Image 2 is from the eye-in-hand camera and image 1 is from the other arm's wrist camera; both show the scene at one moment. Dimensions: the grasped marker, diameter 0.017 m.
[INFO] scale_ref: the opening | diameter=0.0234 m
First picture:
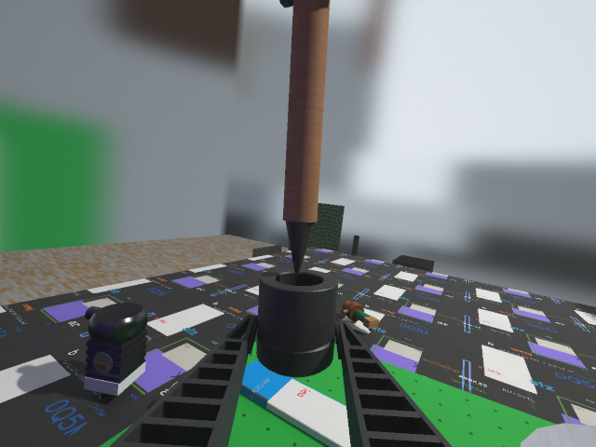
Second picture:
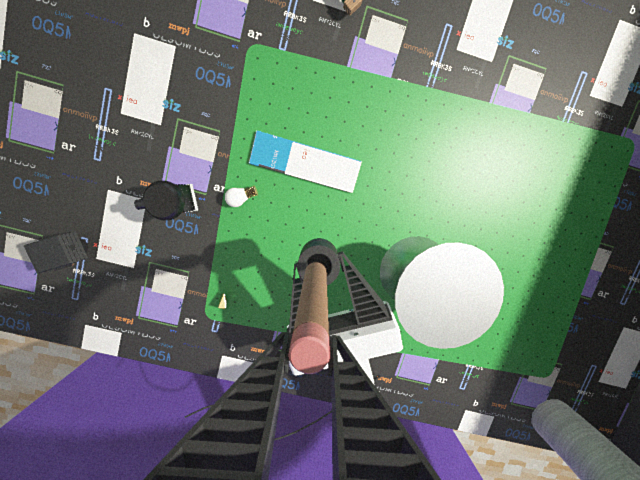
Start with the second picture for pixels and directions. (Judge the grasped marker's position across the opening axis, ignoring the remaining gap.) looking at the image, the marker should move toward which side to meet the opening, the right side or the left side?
the right side
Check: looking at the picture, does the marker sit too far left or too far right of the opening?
Too far left
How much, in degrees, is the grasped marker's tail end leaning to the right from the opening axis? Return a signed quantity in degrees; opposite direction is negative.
0
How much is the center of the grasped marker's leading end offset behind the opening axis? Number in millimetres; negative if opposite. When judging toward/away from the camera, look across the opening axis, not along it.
-2.8
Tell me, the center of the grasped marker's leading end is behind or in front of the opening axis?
in front
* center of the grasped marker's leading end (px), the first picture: (296, 274)
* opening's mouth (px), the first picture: (299, 278)
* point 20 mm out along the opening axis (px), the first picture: (301, 237)
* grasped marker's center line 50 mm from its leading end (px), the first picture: (302, 174)
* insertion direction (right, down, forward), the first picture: [-0.05, 0.99, 0.09]
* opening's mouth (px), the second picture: (318, 266)
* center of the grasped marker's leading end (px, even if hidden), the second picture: (316, 263)
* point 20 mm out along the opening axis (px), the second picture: (318, 273)
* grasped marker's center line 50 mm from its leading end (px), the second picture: (315, 281)
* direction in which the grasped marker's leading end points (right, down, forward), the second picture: [0.01, -0.18, 0.98]
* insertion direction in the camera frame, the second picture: [0.01, -0.18, 0.98]
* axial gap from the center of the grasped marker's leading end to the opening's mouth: 0.7 mm
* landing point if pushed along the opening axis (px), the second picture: (316, 263)
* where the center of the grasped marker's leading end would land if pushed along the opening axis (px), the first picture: (296, 276)
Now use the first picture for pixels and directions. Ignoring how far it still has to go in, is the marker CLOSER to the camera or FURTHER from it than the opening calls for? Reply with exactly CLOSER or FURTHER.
FURTHER
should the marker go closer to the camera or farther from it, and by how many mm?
closer to the camera, 3.3 mm
